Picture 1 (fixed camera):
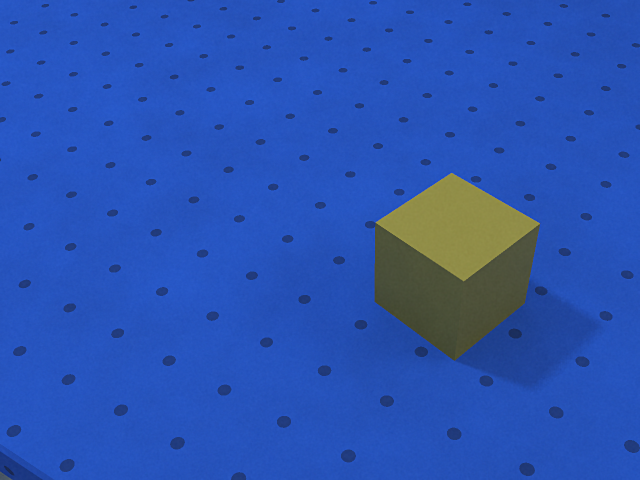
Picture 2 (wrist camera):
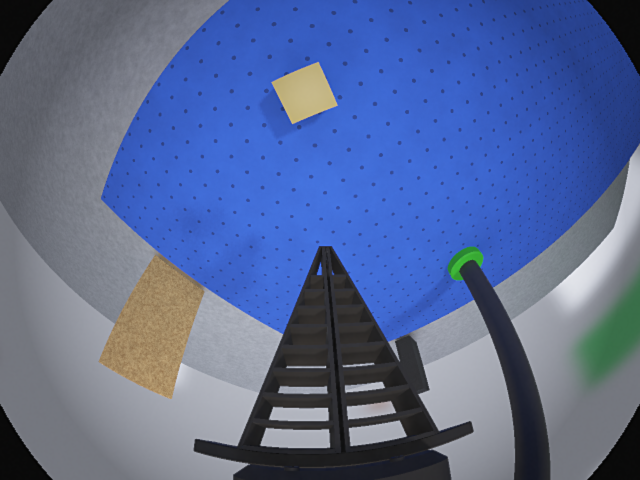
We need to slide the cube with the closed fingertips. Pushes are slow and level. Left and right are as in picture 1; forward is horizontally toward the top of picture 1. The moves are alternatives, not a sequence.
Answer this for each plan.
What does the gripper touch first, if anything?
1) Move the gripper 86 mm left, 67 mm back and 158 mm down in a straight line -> The cube
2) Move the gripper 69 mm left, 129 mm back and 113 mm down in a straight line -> Nothing
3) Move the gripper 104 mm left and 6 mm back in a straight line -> Nothing
